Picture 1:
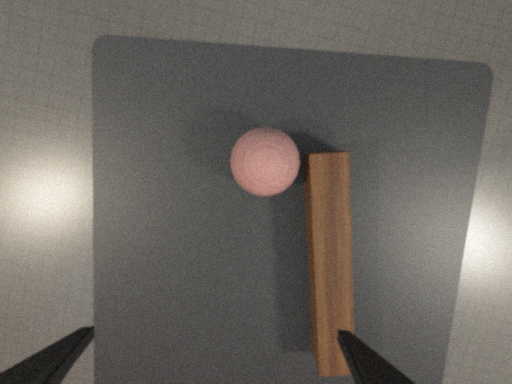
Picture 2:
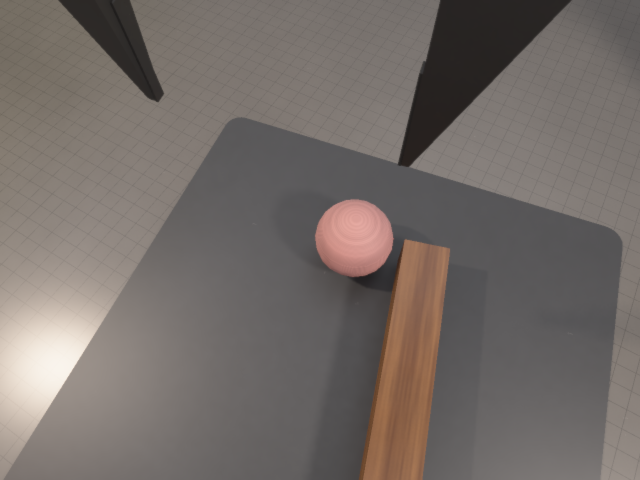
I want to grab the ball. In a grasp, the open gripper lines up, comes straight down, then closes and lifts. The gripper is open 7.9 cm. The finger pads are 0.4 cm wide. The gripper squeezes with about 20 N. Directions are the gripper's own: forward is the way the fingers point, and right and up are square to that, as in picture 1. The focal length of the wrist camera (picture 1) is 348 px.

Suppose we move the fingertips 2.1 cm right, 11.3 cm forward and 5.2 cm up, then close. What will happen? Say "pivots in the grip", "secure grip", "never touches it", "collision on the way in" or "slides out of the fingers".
never touches it

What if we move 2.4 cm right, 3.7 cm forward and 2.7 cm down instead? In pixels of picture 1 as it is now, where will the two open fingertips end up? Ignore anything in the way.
(190, 342) and (368, 345)

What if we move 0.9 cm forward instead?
(105, 317) and (331, 320)

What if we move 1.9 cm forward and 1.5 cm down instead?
(118, 340) and (323, 343)

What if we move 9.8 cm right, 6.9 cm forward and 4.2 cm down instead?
(337, 334) and (481, 336)

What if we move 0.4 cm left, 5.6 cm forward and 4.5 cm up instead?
(134, 175) and (304, 178)

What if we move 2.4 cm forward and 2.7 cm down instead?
(124, 359) and (319, 361)

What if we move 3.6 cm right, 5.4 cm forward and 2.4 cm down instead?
(220, 316) and (380, 319)
